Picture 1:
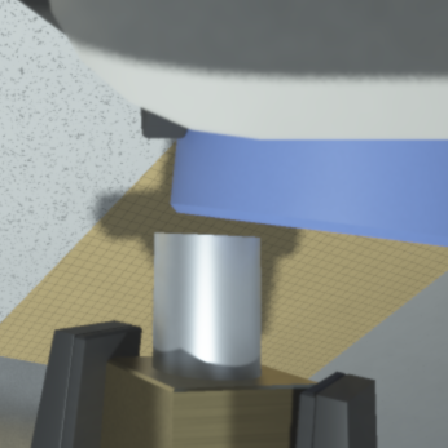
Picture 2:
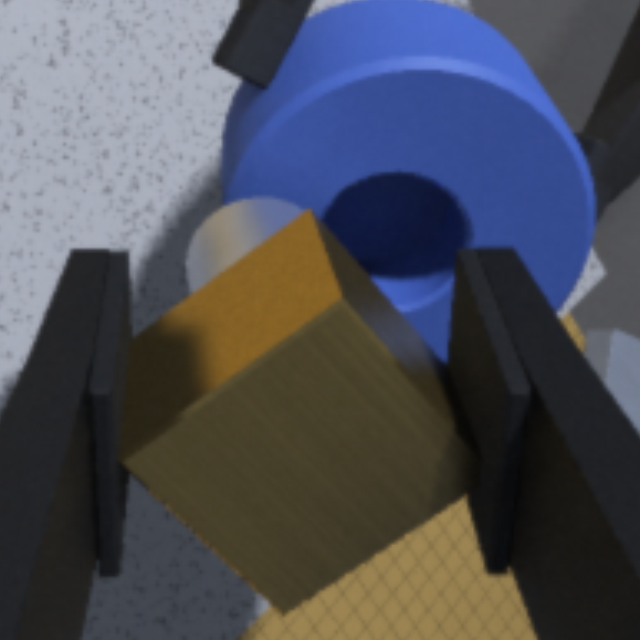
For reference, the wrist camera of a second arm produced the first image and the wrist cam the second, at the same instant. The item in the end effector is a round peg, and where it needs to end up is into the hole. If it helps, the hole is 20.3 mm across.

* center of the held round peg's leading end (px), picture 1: [206, 235]
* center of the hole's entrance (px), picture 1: [310, 229]
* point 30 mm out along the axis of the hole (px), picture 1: [295, 413]
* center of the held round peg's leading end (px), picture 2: [257, 261]
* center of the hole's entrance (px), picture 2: [392, 244]
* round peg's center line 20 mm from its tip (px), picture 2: [278, 343]
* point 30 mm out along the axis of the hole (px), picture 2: [427, 370]
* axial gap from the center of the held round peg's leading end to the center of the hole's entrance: 3.5 mm
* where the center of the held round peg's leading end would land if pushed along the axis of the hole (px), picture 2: [256, 248]
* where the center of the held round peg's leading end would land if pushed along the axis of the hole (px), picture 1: [208, 216]
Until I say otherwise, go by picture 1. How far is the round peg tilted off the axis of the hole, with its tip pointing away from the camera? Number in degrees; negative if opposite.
1
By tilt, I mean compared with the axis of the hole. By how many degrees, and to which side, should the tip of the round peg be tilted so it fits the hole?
5° to the right
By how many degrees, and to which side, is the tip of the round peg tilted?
5° to the left
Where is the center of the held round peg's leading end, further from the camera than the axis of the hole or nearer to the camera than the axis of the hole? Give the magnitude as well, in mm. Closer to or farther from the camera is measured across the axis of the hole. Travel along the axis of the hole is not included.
6.1 mm further
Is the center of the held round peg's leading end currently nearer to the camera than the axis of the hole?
no
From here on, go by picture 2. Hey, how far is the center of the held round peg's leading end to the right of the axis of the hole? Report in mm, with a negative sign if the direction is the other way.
-18.2
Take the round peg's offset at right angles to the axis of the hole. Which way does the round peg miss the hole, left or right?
left
